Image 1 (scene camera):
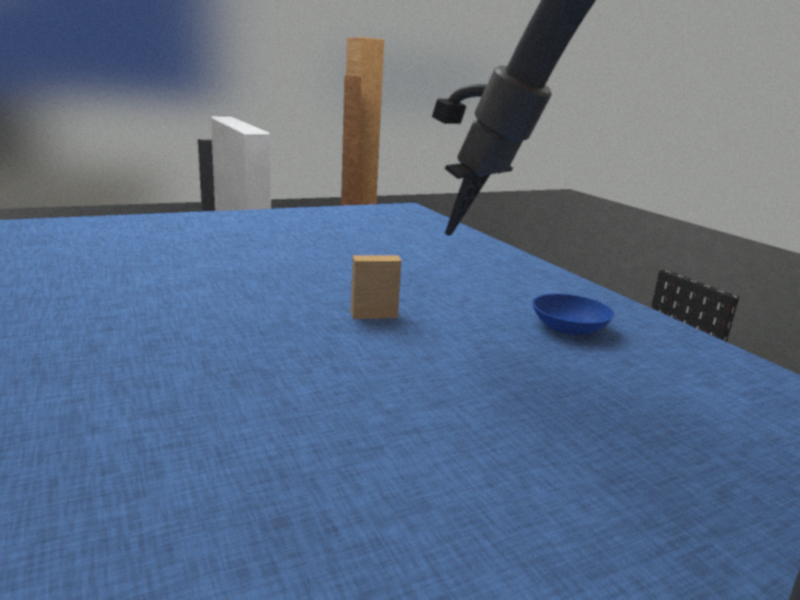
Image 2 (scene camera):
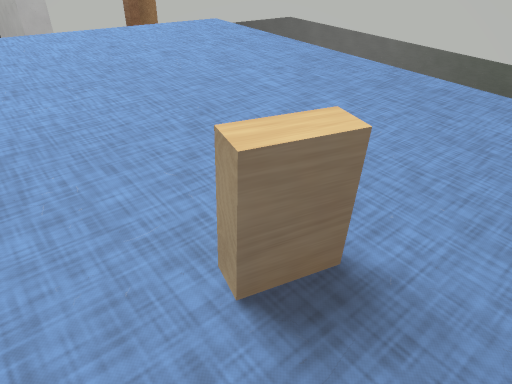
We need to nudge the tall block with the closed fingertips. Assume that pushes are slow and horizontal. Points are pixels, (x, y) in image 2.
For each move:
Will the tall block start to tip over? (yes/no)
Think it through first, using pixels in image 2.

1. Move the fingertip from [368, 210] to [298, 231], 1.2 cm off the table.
Center of mass: [286, 204]
The push is 1.2 cm up, and the edge of the base is 3.3 cm past the center of mass.
Tipping takes table friction over about 2.8, and most tables have less.
Answer: no
